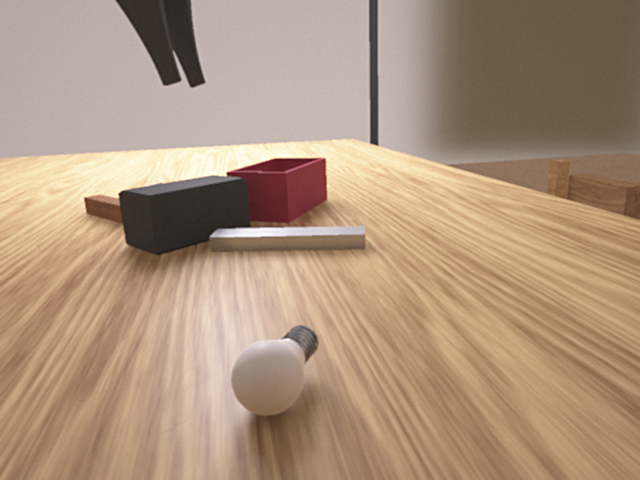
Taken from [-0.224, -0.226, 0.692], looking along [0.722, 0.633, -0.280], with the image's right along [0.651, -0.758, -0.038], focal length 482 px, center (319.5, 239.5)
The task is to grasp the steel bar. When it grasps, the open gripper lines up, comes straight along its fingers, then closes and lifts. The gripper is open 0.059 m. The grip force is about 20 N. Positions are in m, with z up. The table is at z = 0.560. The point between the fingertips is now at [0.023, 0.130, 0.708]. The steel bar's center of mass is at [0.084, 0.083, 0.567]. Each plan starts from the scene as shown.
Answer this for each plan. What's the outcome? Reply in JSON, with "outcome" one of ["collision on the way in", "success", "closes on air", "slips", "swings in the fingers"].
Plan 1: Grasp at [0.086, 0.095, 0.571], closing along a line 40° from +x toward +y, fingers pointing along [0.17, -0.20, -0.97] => {"outcome": "success"}
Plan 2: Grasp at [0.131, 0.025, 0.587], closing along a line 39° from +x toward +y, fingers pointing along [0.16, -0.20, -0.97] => {"outcome": "closes on air"}
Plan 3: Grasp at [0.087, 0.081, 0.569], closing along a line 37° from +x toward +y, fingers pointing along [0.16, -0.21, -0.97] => {"outcome": "success"}
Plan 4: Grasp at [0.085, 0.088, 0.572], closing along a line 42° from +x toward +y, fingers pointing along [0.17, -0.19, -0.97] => {"outcome": "success"}
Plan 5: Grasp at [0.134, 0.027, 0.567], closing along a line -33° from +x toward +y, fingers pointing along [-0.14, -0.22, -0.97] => {"outcome": "collision on the way in"}
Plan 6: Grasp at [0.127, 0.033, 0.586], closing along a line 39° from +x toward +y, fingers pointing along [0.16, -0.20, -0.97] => {"outcome": "closes on air"}
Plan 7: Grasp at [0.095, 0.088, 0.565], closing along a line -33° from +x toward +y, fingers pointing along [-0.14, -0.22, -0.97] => {"outcome": "collision on the way in"}
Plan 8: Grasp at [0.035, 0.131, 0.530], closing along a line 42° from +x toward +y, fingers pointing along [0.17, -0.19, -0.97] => {"outcome": "collision on the way in"}
